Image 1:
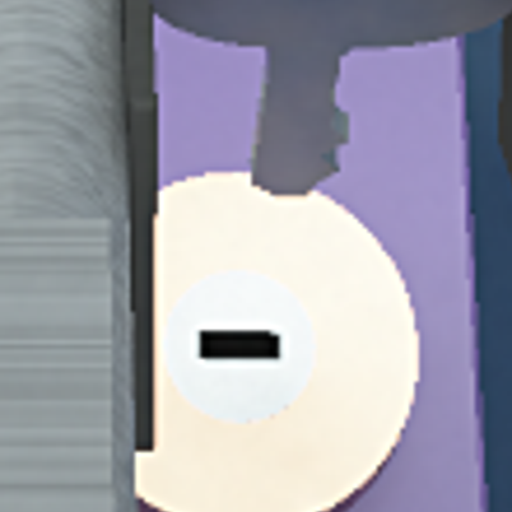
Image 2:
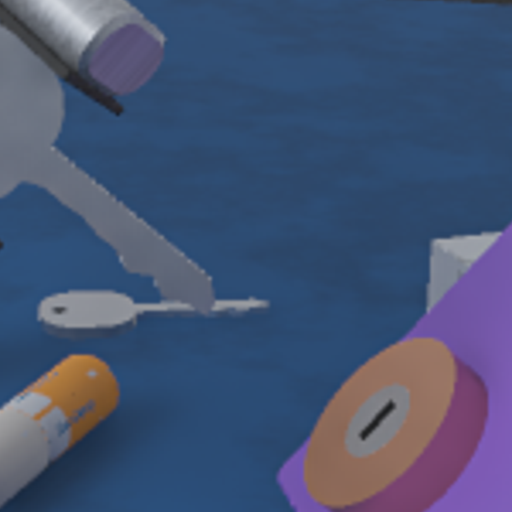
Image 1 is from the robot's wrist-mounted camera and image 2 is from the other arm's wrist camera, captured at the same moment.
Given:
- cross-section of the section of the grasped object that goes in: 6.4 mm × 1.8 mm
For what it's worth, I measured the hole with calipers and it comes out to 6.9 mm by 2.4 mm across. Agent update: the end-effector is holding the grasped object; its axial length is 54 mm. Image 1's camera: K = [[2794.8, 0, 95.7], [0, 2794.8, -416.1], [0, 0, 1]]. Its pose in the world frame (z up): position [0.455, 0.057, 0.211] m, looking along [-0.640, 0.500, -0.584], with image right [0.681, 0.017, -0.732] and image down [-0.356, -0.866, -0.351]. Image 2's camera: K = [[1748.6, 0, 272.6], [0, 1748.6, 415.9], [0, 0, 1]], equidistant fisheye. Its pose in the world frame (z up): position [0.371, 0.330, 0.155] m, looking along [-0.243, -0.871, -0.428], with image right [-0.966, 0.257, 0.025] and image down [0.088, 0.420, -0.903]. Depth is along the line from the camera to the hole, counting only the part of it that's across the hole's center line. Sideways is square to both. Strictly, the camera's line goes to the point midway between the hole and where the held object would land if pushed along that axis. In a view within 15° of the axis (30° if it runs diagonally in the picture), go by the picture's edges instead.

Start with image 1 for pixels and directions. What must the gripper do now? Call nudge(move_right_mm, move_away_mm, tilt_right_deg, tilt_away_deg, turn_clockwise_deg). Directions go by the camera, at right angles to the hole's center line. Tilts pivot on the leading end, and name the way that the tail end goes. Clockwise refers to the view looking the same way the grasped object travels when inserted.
nudge(-1.8, -3.3, 0, 0, 1)
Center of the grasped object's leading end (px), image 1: [292, 186]
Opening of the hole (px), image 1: [239, 345]
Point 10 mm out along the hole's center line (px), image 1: [245, 312]
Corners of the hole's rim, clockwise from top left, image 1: [196, 330], [281, 331], [282, 361], [197, 359]
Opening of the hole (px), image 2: [377, 420]
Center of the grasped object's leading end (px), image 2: [209, 307]
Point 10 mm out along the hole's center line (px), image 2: [330, 381]
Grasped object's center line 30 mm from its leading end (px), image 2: [41, 171]
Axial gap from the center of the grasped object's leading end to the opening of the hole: 32.7 mm
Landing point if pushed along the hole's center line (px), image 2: [372, 441]
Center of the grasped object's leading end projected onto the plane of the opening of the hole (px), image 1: [268, 311]
